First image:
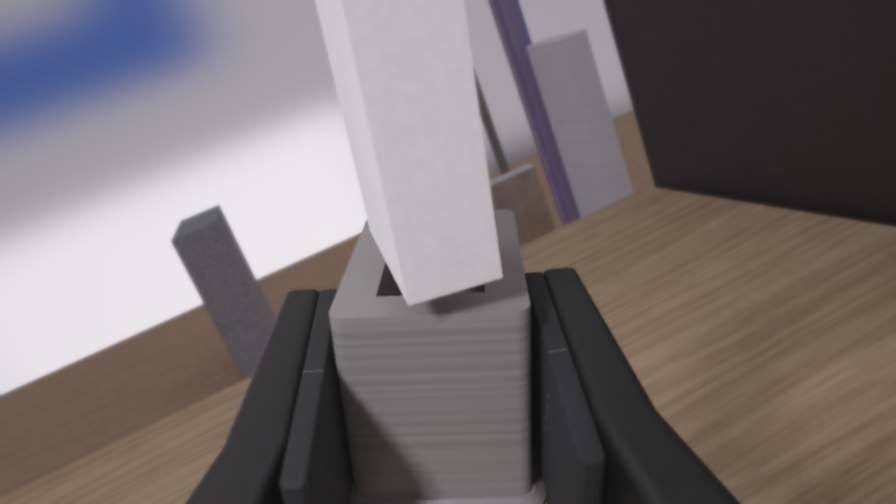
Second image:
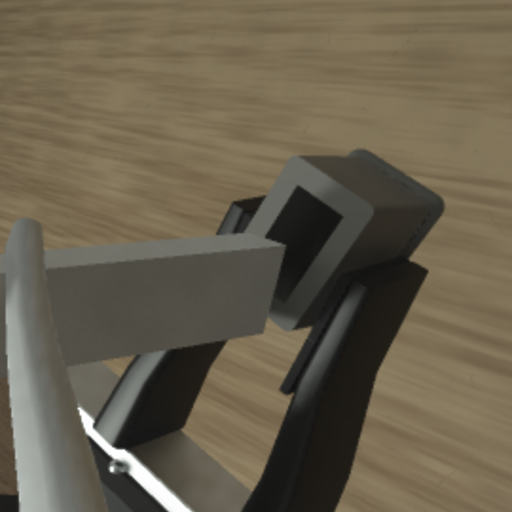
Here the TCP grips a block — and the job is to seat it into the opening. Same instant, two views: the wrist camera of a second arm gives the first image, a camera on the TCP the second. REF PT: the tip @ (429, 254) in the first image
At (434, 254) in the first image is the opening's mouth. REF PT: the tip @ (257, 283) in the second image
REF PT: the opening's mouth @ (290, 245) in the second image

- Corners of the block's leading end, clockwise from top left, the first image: (370, 233), (446, 212), (503, 280), (409, 308)
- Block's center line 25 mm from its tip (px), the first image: (382, 10)
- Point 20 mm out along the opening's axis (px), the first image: (422, 87)
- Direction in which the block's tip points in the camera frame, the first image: [0.16, 0.87, 0.46]
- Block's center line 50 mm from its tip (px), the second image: (67, 307)
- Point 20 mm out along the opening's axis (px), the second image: (232, 250)
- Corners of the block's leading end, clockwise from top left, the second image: (249, 232), (287, 245), (264, 333), (229, 318)
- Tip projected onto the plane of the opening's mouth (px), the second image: (268, 281)
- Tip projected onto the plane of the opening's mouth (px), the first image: (432, 287)
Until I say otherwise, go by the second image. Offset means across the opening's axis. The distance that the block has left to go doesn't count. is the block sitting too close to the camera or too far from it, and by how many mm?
too far from the camera, 6 mm
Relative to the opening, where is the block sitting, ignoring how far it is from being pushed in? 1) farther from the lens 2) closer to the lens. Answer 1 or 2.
1
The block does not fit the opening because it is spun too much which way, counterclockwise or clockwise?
counterclockwise
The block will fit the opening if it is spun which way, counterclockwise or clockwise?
clockwise
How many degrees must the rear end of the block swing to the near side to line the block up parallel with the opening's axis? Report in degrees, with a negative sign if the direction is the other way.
+7.0
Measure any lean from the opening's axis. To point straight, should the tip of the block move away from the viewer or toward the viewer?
away
